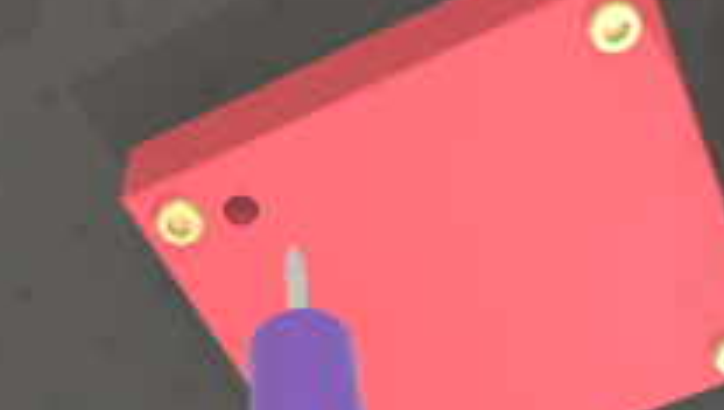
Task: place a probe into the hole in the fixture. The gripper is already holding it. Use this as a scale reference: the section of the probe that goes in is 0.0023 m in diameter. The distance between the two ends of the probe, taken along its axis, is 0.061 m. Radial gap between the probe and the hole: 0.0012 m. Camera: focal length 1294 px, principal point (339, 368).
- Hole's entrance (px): (240, 210)
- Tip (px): (293, 245)
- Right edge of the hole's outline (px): (259, 211)
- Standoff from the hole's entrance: 13 mm
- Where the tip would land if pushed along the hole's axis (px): (291, 190)
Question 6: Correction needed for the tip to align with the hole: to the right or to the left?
Left
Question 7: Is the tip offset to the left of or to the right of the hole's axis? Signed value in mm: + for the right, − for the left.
6
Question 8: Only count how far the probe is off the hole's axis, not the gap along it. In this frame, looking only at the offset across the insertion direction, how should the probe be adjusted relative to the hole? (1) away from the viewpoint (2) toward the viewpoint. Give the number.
1
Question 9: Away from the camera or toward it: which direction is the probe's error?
Toward the camera.
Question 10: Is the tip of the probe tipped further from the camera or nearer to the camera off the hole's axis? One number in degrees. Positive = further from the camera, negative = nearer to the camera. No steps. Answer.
0
